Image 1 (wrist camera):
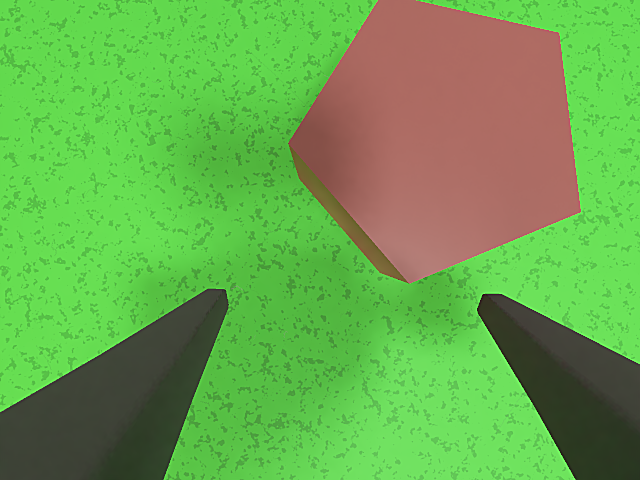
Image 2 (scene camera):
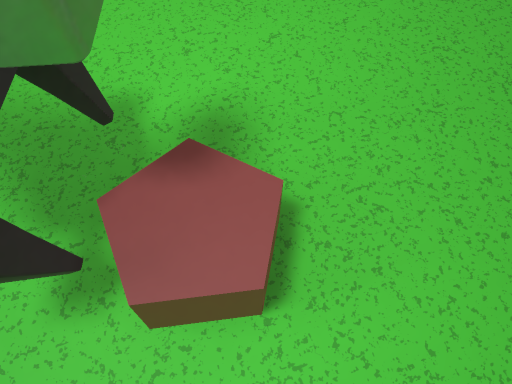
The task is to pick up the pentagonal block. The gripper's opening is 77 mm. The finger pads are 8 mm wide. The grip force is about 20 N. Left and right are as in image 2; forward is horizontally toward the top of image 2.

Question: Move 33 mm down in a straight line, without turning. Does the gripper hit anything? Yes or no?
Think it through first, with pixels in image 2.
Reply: Path of the gripper's tip: (94, 184) to (115, 218)
Height above the table: 27 mm to -6 mm
After 26 mm, a finger hits the table at (92, 290).
Answer: Yes
